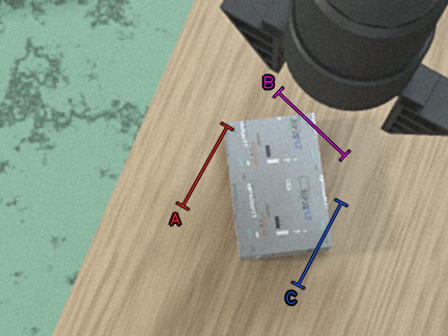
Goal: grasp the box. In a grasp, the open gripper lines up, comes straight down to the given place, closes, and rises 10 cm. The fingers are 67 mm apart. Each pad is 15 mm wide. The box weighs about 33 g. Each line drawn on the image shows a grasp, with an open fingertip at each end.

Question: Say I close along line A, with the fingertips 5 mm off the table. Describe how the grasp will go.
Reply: A finger hits the box on the way in.
